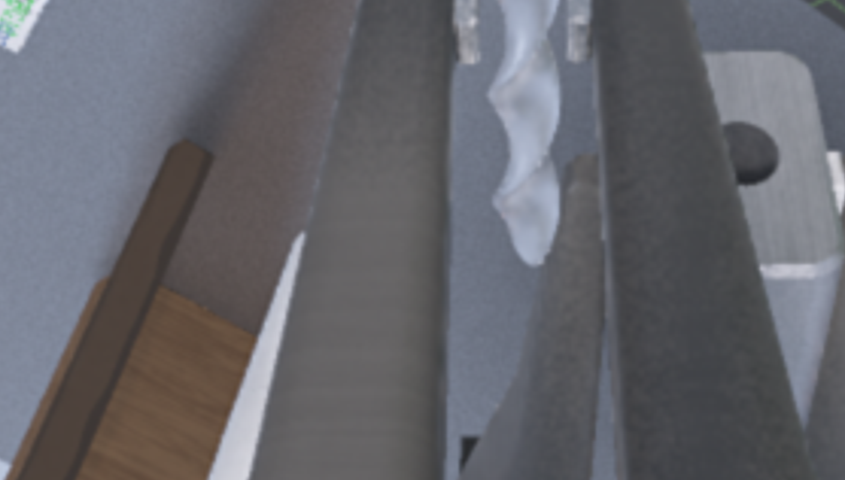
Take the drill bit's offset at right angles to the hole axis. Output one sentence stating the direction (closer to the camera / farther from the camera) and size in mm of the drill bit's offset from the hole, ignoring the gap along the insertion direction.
The drill bit is 17.6 mm closer to the camera.

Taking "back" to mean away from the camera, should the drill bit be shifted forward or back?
back

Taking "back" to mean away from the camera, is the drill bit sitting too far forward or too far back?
too far forward

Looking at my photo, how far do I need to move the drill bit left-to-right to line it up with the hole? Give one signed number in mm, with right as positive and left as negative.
+24.9 mm

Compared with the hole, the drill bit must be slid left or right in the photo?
Right

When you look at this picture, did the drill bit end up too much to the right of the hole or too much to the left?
left
